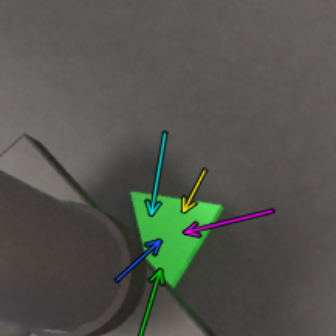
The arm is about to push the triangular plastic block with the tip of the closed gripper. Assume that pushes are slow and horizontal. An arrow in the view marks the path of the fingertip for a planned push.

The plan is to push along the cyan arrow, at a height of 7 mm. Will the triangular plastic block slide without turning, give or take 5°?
No
